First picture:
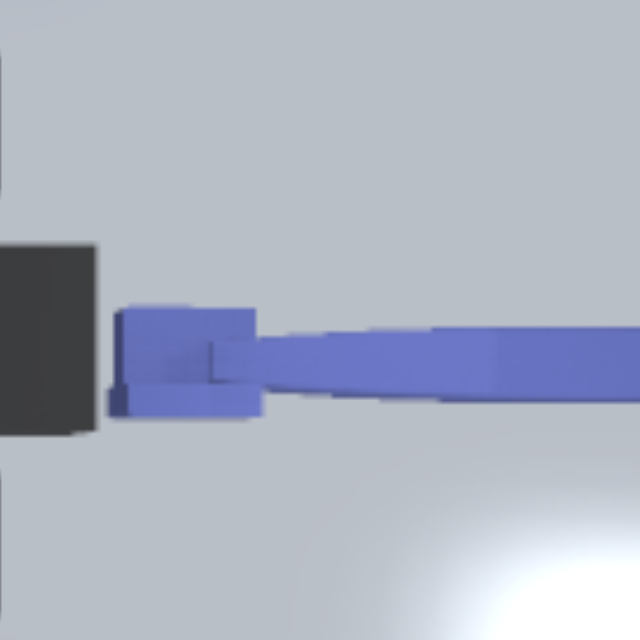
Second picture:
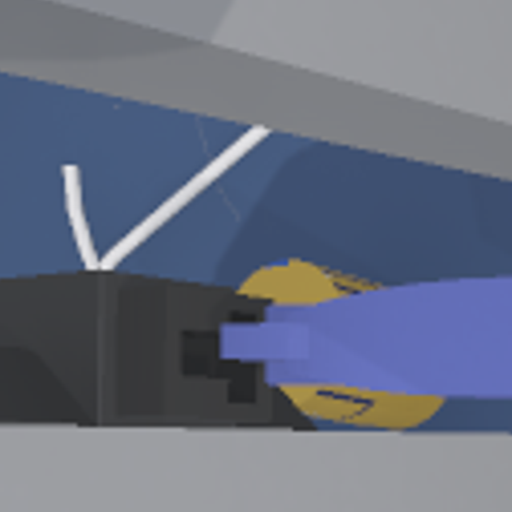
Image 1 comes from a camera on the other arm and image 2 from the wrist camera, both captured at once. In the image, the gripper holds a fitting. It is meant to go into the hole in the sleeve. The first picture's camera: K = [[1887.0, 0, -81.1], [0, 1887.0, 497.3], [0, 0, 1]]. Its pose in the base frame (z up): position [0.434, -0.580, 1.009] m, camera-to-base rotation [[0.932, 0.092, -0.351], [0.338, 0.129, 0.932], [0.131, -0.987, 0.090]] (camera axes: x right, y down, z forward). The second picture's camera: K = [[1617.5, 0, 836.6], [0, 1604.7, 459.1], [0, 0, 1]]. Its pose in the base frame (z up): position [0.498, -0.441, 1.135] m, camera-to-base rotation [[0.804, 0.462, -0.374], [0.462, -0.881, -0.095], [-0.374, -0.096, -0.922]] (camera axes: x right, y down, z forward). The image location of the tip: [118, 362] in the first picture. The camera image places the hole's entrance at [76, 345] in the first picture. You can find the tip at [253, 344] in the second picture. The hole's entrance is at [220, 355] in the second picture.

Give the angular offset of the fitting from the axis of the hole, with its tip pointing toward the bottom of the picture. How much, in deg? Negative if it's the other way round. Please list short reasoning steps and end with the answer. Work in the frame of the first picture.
Tip at [118, 362]
30 mm back along its center line: [583, 366]
If it were straight, that would be at [577, 367]
The difference has a component of 0.5 px toward the top of the picture
At about 15.73 px/mm, that's 0.5 / 15.73 = 0.0 mm
Its rear end leans asin(0.0 / 30) = 0° that way
Answer: 0

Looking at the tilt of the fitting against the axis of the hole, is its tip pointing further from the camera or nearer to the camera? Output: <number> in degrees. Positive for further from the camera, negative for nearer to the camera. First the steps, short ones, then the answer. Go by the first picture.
Tip at [118, 362]
30 mm back along its center line: [583, 366]
If it were straight, that would be at [577, 367]
The difference has a component of 5.9 px nearer to the camera
At about 7.38 px/mm, that's 5.9 / 7.38 = 0.8 mm
Its rear end leans asin(0.8 / 30) = 2° that way, so its tip points further from the camera
Answer: 2

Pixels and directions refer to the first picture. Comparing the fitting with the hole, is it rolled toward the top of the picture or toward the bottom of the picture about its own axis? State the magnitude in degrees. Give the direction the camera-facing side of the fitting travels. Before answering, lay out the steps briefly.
Across its tip, its midline runs from [117, 417] to [118, 307]
Matched to the hole, that would run from [118, 417] to [118, 308]
So it's rolled about 1° toward the bottom of the picture
Answer: 1 degree down
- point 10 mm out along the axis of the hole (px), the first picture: [235, 347]
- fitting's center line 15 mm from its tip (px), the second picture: [382, 341]
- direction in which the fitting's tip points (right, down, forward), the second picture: [-0.86, -0.02, 0.50]
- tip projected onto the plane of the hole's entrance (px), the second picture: [230, 345]
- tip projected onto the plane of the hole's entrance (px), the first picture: [73, 362]
